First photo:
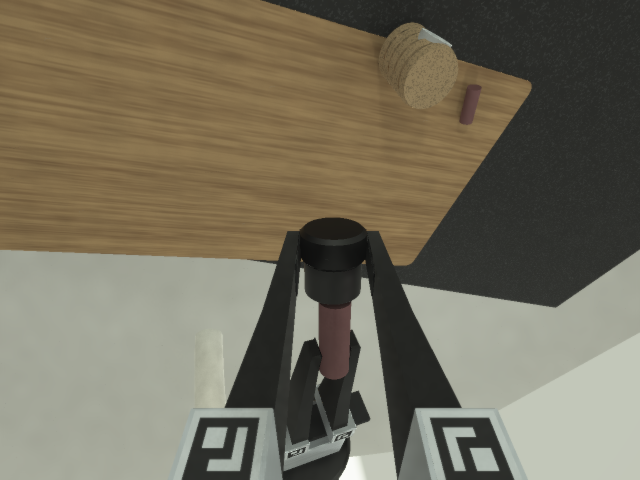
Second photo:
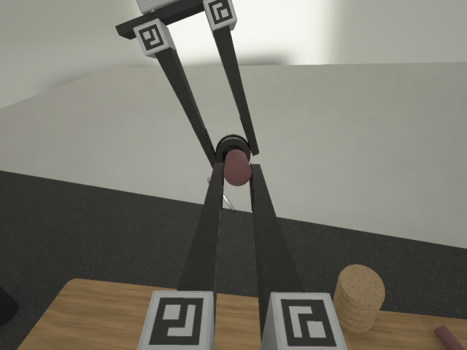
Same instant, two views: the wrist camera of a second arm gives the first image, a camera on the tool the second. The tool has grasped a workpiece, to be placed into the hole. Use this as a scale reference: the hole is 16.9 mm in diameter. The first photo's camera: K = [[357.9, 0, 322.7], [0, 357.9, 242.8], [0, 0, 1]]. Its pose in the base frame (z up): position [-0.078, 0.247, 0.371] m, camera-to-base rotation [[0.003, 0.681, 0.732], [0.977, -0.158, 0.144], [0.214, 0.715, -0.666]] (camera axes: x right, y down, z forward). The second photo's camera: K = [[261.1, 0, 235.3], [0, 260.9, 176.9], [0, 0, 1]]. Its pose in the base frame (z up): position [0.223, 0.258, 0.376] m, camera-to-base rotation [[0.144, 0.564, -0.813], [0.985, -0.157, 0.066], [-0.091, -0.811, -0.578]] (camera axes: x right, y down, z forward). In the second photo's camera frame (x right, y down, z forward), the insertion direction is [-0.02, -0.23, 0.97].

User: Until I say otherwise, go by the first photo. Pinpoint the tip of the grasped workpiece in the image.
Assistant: (334,299)
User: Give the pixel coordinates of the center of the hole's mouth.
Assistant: (332,289)
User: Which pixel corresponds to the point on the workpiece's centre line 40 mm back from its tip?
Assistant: (333,364)
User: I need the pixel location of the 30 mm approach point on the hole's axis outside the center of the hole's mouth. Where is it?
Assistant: (331,341)
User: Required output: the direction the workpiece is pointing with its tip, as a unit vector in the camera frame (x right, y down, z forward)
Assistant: [0.00, -0.91, -0.42]
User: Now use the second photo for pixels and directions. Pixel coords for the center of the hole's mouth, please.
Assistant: (233,156)
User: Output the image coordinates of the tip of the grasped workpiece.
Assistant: (236,160)
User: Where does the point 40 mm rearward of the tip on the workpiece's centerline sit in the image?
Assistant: (237,171)
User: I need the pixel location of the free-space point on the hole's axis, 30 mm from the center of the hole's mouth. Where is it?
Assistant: (233,163)
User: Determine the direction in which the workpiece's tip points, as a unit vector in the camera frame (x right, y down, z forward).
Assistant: [-0.02, -0.23, 0.97]
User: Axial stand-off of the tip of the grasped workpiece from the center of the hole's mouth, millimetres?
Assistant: 7.3 mm
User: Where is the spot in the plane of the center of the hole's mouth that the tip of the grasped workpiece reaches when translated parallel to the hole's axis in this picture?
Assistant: (236,158)
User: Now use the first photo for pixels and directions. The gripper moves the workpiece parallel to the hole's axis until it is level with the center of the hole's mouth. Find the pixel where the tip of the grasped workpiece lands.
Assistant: (335,286)
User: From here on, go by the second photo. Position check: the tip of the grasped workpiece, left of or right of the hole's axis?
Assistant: Right
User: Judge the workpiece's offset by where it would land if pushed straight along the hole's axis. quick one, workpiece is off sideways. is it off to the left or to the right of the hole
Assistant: to the right
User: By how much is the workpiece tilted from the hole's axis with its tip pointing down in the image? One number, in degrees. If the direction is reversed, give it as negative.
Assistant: 0
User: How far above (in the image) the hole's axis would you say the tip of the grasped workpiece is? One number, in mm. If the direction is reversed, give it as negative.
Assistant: -1.9
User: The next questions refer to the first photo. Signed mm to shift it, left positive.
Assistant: 1.2 mm
